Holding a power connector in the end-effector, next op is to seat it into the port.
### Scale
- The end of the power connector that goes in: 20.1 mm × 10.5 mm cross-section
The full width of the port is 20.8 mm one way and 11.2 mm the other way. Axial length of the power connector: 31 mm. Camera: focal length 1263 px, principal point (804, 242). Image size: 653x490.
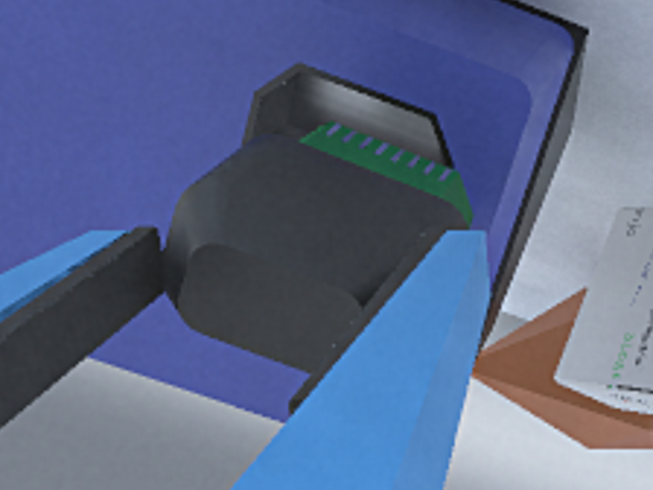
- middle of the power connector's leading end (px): (381, 188)
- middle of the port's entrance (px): (352, 140)
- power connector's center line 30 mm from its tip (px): (273, 308)
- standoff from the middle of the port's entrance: 6 mm
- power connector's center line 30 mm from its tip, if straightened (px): (272, 304)
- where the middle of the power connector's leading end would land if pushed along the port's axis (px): (398, 171)
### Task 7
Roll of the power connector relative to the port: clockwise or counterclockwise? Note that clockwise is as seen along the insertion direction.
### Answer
clockwise
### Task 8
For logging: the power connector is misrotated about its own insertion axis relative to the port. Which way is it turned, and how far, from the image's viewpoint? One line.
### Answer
clockwise 2 degrees
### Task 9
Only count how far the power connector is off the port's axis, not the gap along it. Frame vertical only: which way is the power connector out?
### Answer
Toward the bottom
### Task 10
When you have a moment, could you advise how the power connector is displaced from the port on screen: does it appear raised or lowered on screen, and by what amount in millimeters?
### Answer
Lowered, 4 mm
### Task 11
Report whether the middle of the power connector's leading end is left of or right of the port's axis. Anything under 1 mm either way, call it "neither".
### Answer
right
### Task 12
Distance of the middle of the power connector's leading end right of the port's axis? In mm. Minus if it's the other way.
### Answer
5
